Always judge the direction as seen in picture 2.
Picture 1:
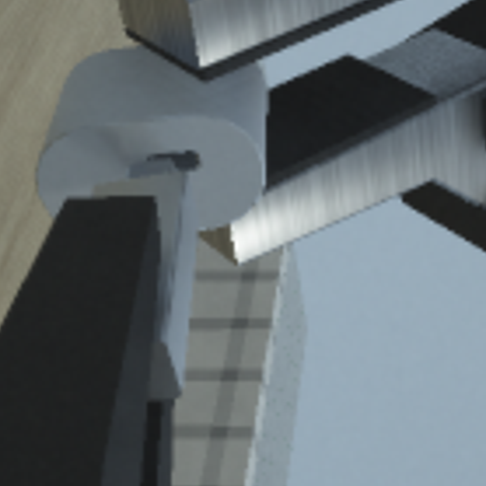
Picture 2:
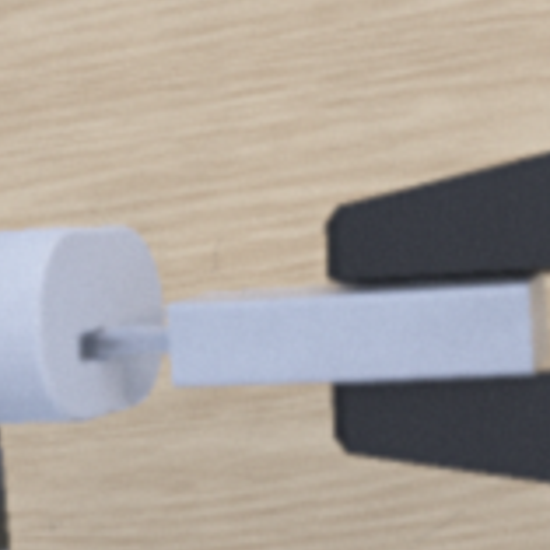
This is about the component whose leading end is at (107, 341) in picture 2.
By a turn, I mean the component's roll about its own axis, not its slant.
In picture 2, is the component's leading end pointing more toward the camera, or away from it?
away
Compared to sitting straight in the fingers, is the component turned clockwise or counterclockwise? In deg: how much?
counterclockwise, 8°
